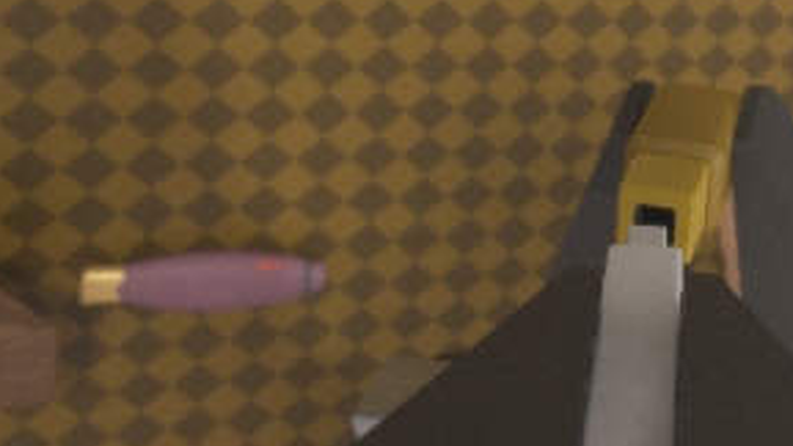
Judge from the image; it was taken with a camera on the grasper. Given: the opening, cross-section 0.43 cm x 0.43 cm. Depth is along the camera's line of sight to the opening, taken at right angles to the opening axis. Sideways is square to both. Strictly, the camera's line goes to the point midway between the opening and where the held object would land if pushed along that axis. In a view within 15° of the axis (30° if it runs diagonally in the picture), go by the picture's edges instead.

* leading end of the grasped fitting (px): [646, 242]
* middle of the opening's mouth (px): [654, 225]
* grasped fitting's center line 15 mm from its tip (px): [638, 330]
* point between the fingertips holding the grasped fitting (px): [638, 328]
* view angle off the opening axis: 33°
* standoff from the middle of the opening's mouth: 3.3 mm
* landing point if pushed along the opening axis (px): [653, 225]
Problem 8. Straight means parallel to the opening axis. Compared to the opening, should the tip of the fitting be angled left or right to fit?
Right.
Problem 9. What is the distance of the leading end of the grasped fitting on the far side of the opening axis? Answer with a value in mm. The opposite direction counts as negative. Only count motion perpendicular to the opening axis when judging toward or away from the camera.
0.1
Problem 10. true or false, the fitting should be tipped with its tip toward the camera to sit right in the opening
true
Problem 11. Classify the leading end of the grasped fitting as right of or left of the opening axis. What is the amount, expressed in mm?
0.0 mm
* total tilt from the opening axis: 11°
